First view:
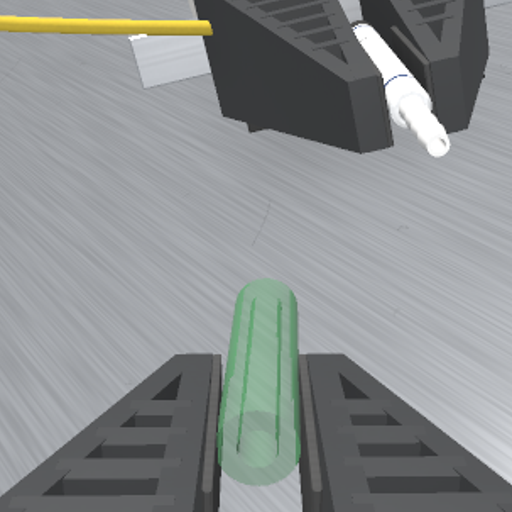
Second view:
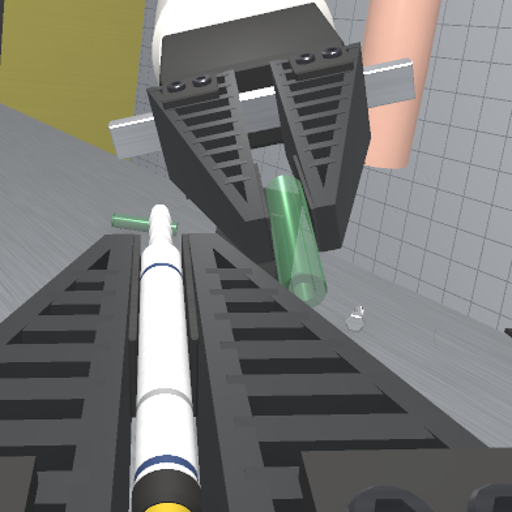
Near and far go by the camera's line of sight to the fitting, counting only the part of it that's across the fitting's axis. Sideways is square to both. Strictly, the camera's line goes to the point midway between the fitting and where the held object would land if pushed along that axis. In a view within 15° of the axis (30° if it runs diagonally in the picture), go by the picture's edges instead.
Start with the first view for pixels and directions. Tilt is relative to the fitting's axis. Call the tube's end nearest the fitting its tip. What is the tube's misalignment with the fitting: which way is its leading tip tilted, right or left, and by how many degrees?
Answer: Right, 3 degrees

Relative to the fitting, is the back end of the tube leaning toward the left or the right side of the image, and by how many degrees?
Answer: Toward the left side, 3 degrees

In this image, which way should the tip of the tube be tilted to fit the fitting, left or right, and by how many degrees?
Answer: Left, 3 degrees

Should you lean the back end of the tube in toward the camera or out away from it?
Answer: away

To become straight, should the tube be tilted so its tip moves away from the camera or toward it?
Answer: It should be tilted so its tip moves toward the camera.

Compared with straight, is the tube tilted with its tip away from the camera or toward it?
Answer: It's tilted with its tip away from the camera.

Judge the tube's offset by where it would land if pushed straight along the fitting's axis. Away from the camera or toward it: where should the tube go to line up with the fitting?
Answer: Toward it

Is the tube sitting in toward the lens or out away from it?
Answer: out

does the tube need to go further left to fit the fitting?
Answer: no

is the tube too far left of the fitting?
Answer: yes
